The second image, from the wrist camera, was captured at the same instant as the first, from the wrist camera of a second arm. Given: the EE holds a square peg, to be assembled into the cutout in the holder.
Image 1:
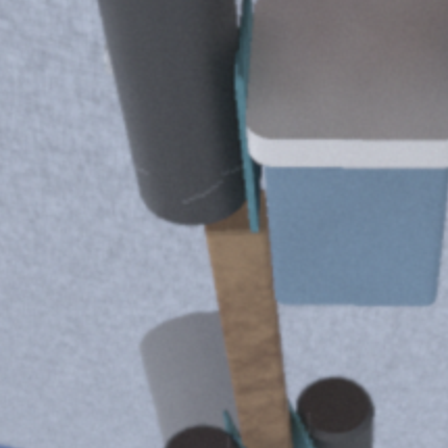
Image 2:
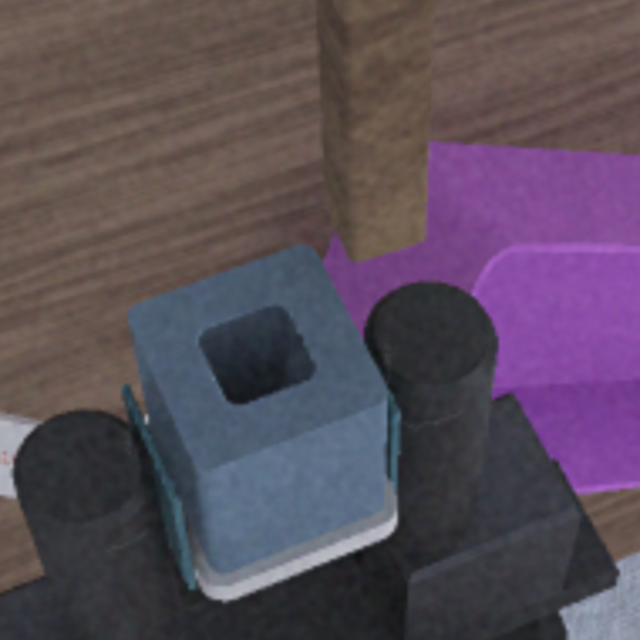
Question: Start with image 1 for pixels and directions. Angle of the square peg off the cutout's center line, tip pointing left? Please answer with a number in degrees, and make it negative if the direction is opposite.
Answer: 1

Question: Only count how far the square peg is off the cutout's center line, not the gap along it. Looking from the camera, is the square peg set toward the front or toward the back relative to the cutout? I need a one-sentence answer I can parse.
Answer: It is set toward the back.

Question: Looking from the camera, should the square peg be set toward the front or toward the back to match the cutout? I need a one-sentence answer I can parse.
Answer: It should be set toward the front.
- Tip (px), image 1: [235, 209]
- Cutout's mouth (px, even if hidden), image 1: [356, 243]
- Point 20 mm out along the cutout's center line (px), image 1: [355, 339]
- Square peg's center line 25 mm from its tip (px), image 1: [251, 327]
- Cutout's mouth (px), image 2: [256, 353]
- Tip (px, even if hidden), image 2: [375, 223]
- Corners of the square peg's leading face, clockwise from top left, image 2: [328, 205], [396, 184], [422, 240], [353, 262]
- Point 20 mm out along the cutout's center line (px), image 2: [246, 237]
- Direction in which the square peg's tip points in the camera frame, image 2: [0.00, 0.47, 0.88]
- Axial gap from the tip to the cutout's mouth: 2 mm
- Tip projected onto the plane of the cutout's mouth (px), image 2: [375, 236]
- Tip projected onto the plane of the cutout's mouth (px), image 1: [233, 196]

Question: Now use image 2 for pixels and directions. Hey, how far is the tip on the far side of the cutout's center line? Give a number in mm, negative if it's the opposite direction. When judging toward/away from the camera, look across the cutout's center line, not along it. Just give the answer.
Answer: 14

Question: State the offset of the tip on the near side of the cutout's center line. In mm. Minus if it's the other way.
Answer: -14
